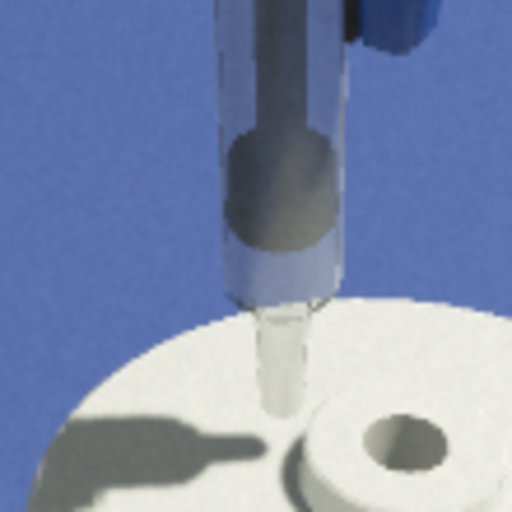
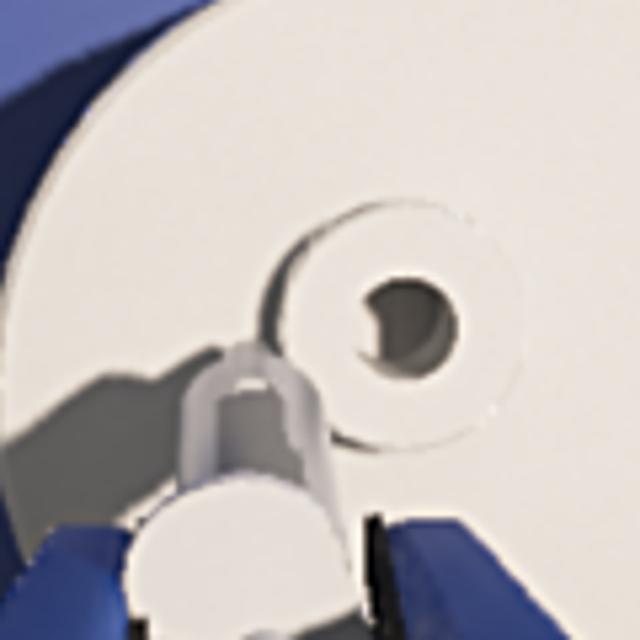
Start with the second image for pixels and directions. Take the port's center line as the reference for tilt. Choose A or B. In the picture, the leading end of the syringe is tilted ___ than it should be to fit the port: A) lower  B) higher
B
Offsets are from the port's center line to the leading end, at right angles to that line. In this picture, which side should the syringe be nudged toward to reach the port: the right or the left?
It should be nudged toward the right.
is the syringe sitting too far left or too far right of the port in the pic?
too far left
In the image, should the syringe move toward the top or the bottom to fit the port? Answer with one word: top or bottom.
top
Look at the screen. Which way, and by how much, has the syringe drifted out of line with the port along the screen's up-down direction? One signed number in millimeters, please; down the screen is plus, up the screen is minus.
+3 mm
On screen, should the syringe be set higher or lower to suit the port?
higher
